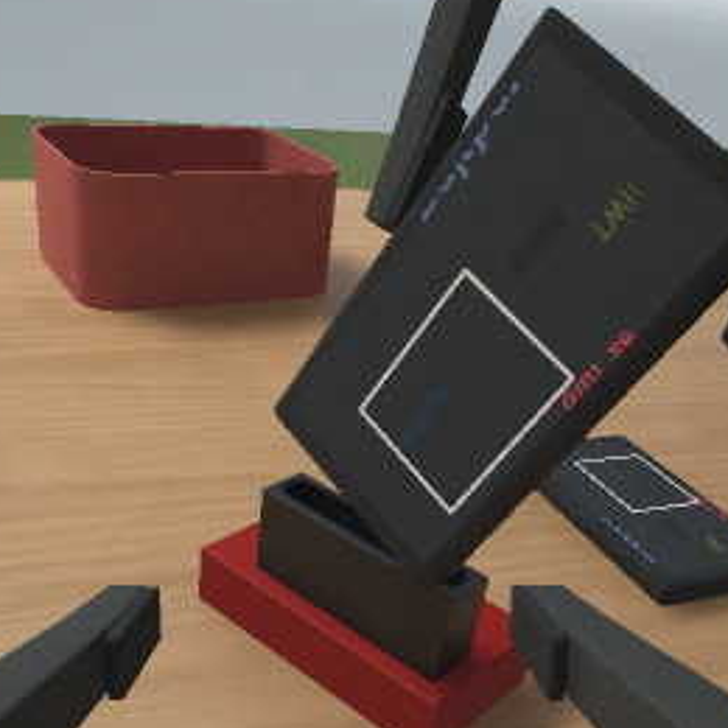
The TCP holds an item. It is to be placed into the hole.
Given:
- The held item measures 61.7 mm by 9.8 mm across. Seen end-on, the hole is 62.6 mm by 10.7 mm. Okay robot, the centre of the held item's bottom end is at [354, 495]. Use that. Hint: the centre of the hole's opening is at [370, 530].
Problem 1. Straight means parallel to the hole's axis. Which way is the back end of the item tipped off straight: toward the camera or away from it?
The back end is tipped toward the camera.

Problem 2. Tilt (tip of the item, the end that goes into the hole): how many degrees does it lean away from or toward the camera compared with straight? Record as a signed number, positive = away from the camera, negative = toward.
2°

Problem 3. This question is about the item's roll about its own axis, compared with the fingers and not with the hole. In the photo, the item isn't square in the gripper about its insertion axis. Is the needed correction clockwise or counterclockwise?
Clockwise

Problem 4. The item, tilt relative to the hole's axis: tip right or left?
Left

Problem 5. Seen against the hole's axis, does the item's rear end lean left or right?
Right

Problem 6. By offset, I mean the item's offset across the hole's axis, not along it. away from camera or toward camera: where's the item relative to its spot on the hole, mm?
toward camera, 19 mm

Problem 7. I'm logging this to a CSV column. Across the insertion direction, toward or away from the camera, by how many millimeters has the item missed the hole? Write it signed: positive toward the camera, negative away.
19

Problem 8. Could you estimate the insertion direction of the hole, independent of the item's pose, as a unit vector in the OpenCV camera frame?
[-0.10, 0.81, 0.57]

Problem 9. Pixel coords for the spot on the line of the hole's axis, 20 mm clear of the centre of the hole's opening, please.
[380, 466]

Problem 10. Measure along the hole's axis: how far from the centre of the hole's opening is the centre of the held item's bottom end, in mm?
21 mm

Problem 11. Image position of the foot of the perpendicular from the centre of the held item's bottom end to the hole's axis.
[381, 461]

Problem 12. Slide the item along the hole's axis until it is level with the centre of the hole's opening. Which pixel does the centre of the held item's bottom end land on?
[343, 566]

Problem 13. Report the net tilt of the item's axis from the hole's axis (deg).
27
